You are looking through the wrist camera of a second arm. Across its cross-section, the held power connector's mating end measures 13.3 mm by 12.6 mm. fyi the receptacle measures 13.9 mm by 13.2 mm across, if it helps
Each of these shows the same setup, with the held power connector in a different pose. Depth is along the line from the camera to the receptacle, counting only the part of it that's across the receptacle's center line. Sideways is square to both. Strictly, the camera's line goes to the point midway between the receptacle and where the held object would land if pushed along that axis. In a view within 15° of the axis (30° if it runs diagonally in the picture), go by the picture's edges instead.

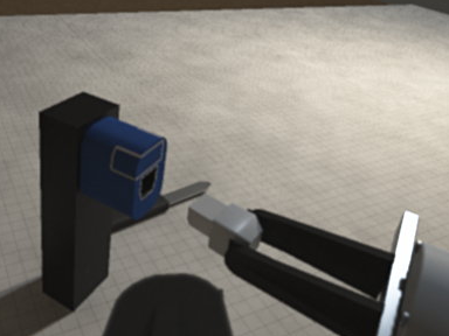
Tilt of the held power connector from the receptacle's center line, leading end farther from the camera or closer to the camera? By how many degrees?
Farther, 6.8°

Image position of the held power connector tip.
(195, 209)

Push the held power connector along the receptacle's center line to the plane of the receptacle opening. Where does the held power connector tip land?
(149, 188)

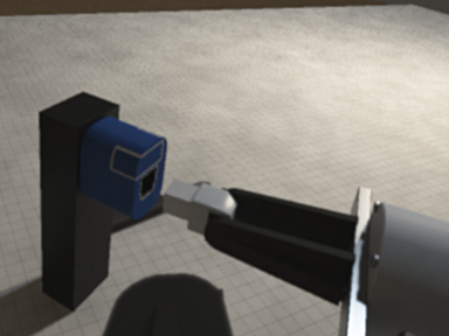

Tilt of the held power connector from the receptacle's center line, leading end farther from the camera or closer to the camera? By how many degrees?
Closer, 5.5°

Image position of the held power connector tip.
(168, 196)

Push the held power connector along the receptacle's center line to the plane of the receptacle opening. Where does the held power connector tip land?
(147, 187)

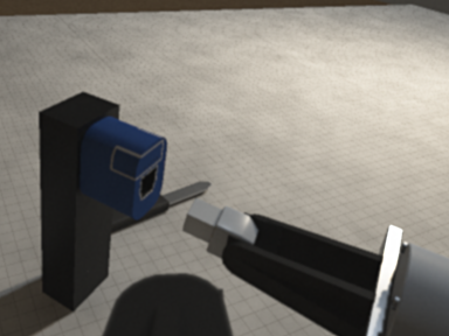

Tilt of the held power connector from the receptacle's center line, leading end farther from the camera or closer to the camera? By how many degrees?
Closer, 11.3°

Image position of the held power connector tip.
(188, 215)

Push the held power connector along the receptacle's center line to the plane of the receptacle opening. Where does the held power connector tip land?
(146, 196)

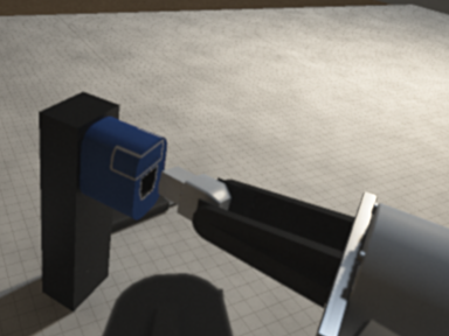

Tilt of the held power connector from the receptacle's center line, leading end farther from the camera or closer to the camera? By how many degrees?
Farther, 6.1°

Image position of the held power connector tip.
(166, 179)

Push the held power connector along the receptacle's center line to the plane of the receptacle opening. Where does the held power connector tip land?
(152, 173)

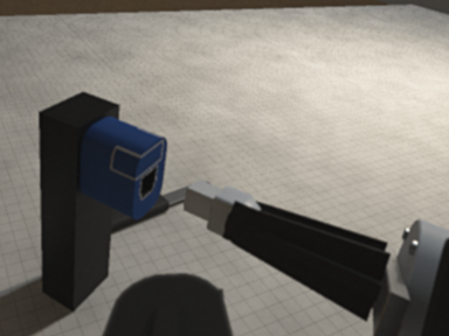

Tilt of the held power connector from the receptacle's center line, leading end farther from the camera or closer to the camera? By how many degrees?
0.0°

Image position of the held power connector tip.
(190, 195)

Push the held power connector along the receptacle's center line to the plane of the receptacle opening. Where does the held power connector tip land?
(150, 177)

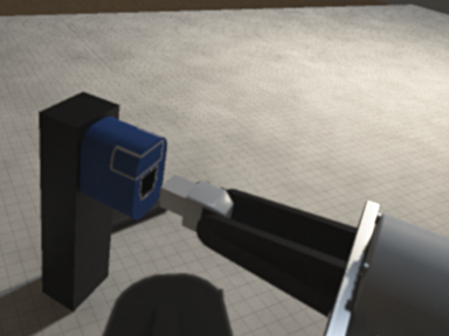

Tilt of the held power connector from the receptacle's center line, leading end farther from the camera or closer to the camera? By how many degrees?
0.0°

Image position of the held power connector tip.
(166, 191)

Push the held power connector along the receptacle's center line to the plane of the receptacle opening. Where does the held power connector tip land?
(148, 183)

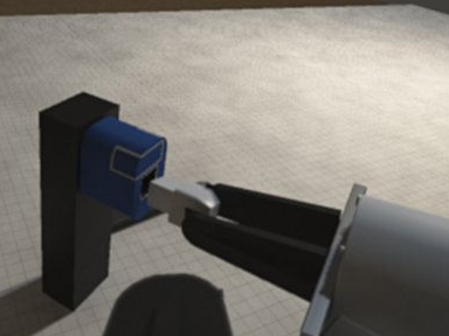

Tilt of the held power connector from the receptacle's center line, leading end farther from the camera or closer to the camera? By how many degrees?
Farther, 2.9°

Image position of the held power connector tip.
(154, 190)

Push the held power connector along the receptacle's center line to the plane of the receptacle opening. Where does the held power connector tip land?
(148, 187)

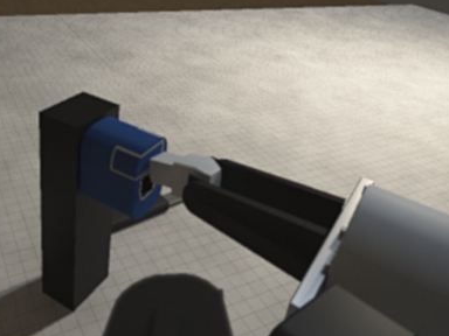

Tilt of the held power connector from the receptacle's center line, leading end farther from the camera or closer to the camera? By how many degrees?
Farther, 8.5°

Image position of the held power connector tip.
(156, 167)

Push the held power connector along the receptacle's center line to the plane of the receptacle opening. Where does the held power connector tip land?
(153, 166)
